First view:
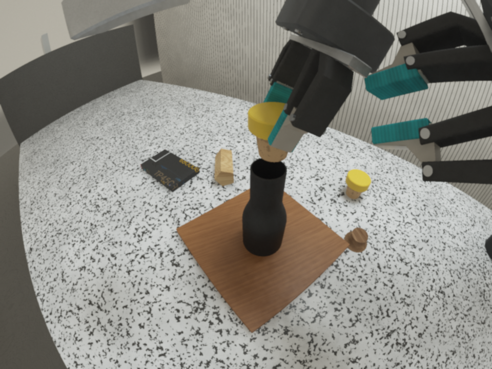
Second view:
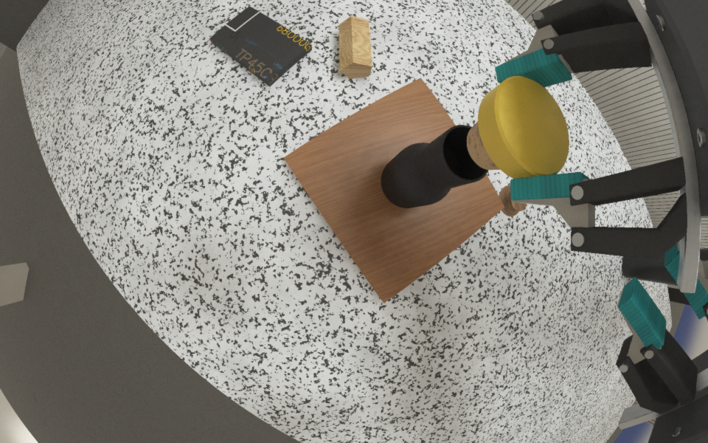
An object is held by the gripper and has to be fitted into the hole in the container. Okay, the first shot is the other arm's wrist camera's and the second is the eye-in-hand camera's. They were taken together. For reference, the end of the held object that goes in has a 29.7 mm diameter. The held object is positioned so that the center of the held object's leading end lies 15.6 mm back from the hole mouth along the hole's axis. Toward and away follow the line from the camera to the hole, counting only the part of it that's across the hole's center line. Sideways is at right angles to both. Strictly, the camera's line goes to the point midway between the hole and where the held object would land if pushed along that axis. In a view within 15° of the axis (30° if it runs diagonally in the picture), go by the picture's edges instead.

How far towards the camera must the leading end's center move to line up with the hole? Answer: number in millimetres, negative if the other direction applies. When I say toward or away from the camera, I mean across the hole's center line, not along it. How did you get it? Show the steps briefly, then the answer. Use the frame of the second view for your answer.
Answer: The second view: leading end at (486, 146), hole at (467, 152)
The first view: leading end at (272, 153), hole at (268, 167)
Let g be the gap along the axis, d the offset away from the second view's camera, and s the offset downward in the second view
s ≈ 1.2 mm
In the second view it looks 10.7 mm out along the axis: 0.55 g + 0.83 d - 0.01 s = 10.7
In the first view it looks 2.7 mm across the axis (right is positive): 0.81 d + 0.59 s = 2.7
Solving: g = 15.8 mm, d = 2.5 mm
=> +2.5
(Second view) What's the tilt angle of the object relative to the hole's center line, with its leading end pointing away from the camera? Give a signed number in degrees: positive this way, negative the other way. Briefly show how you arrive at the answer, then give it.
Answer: If it were straight, the object would be seen about 38° from end-on
It's seen about 38° from end-on
Its back end leans 38 - 38 = 0°
=> 0
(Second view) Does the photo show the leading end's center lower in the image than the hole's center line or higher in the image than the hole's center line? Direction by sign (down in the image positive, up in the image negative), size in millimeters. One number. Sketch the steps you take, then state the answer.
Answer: Leading end at (486, 146), hole at (467, 152)
Gap along the axis ≈ 15.6 mm
Pushed straight in, it lands at (471, 153)
Its miss has a component of 2.2 px down in the image
Scale that way ≈ 1.84 px/mm
Offset = 2.2 / 1.84 = 1.2 mm
=> +1.2
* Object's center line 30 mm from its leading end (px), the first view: (275, 121)
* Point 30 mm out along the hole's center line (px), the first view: (270, 138)
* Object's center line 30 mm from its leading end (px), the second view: (525, 129)
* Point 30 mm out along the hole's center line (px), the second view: (499, 137)
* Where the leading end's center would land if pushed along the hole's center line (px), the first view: (271, 167)
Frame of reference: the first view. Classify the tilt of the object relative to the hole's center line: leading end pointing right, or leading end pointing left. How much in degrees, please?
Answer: 0°
